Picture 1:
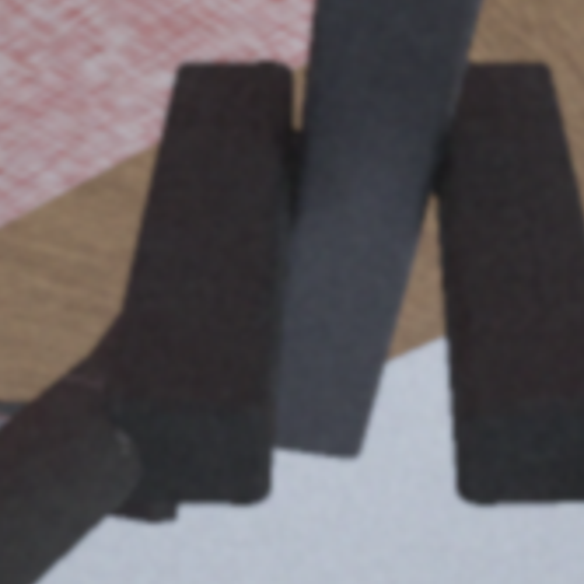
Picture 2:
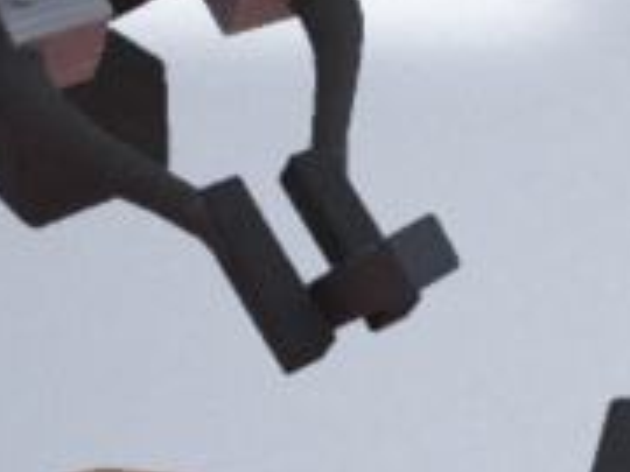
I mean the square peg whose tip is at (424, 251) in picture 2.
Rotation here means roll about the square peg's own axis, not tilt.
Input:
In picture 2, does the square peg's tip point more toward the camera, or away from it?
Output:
toward
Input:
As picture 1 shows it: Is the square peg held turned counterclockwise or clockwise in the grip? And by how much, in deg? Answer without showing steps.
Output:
clockwise, 6°
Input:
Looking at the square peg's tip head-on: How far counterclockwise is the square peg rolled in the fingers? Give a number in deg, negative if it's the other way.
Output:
6
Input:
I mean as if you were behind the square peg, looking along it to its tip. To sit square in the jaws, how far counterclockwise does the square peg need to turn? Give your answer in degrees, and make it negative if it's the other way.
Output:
6
